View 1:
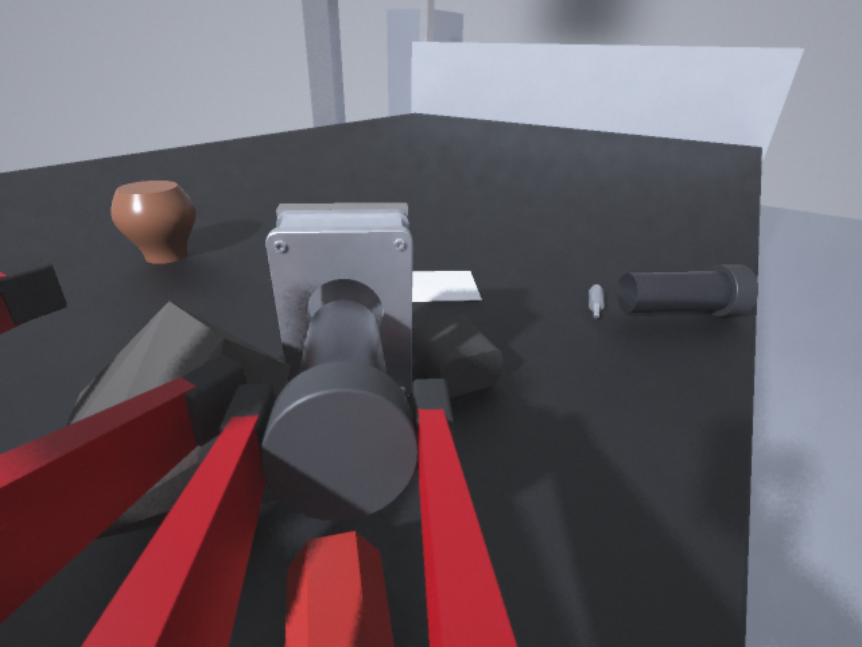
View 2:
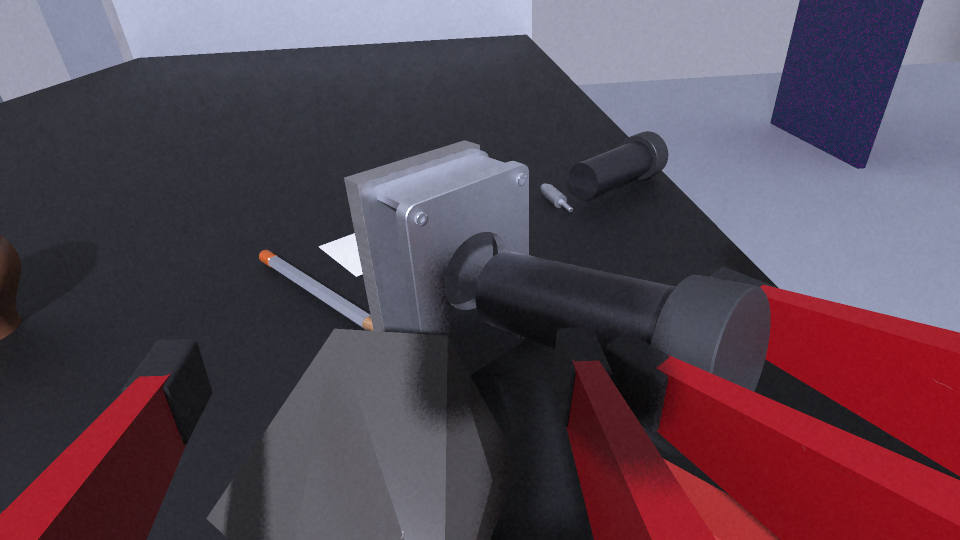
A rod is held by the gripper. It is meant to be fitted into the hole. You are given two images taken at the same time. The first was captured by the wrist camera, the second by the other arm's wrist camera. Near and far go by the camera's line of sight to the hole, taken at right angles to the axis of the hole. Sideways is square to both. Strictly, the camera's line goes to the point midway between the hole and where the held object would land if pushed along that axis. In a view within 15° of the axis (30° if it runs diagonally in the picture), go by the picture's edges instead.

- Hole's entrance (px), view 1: (345, 313)
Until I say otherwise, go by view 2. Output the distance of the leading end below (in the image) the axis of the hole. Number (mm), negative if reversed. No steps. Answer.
0.9
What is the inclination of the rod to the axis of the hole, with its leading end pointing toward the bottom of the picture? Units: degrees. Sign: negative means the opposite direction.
10
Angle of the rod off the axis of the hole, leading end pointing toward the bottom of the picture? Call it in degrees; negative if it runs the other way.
10
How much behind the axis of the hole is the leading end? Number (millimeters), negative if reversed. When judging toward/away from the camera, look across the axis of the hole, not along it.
0.9
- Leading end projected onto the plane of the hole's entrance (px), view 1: (345, 315)
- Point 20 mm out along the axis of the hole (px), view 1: (343, 337)
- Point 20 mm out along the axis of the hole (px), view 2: (513, 291)
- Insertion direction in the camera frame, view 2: [-0.66, -0.36, 0.66]
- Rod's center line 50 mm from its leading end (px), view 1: (343, 390)
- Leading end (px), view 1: (343, 333)
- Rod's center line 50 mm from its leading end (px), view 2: (621, 322)
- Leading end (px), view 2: (503, 288)
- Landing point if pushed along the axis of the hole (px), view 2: (477, 274)
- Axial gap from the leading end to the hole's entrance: 14.6 mm
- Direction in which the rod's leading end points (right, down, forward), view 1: [-0.17, -0.34, 0.93]
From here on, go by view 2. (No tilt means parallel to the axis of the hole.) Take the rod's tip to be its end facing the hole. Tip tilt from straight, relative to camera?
5° away from the camera.
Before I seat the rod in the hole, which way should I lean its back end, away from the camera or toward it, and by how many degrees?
Away from the camera, by 5 degrees.
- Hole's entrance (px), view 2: (477, 271)
